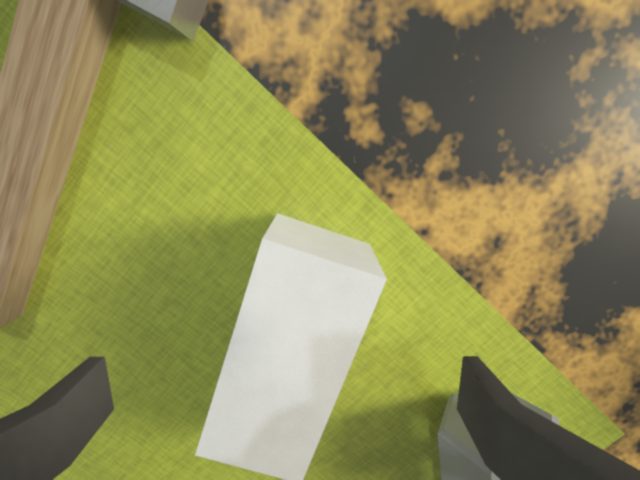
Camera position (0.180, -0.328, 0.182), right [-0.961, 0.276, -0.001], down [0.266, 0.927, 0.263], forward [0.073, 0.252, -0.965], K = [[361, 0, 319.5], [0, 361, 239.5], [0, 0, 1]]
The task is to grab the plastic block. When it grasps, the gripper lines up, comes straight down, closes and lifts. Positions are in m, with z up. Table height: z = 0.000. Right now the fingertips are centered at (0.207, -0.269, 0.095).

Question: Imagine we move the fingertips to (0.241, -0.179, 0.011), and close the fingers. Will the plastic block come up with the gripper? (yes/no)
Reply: no

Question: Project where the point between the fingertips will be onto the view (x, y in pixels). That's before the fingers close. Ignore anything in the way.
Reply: (290, 432)

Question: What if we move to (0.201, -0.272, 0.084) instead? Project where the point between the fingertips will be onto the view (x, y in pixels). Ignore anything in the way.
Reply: (303, 345)
